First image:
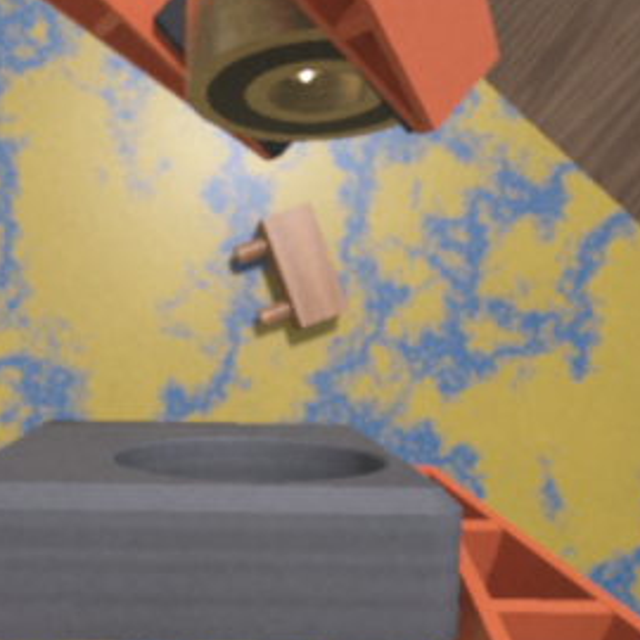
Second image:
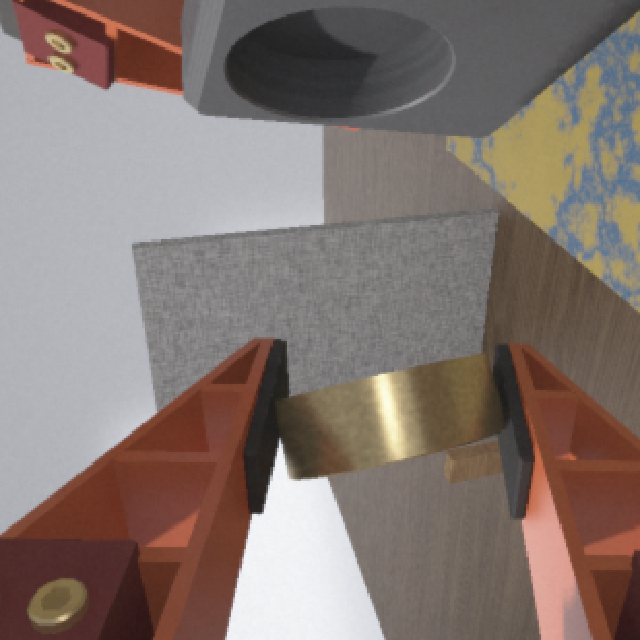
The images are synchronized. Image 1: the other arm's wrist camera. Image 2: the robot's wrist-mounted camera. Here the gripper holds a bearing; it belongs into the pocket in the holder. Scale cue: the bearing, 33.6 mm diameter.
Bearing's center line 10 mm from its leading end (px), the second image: [396, 443]

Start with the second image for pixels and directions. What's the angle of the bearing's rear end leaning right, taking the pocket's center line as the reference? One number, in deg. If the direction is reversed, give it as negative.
+8

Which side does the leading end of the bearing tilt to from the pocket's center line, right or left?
Left
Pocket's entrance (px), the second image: [341, 72]

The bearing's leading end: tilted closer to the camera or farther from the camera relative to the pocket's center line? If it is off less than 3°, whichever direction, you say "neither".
neither

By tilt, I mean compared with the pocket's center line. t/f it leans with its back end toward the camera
false

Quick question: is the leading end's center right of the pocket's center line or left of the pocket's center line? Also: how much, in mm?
Right, 2.8 mm

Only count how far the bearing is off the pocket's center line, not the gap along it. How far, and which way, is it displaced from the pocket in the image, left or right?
2.8 mm right
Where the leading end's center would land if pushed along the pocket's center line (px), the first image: [307, 449]
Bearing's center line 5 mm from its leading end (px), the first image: [316, 55]
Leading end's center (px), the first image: [317, 93]
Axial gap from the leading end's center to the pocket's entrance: 46.2 mm
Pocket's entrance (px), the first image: [248, 455]
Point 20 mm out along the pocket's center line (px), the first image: [251, 296]
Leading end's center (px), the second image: [381, 378]
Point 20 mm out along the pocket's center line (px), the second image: [350, 197]

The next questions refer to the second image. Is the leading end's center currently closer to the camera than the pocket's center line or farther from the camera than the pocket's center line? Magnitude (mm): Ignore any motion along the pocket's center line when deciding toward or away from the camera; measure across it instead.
Farther, 9.8 mm

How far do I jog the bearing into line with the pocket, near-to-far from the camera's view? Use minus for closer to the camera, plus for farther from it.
-9.8 mm
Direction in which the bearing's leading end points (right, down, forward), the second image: [-0.22, -0.96, 0.15]
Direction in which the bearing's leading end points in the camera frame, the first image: [0.00, 1.00, -0.06]
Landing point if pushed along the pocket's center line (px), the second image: [361, 100]

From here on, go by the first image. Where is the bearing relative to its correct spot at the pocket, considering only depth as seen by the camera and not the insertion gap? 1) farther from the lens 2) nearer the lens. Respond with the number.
1

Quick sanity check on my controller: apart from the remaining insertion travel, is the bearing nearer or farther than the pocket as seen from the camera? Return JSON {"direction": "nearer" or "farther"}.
{"direction": "farther"}
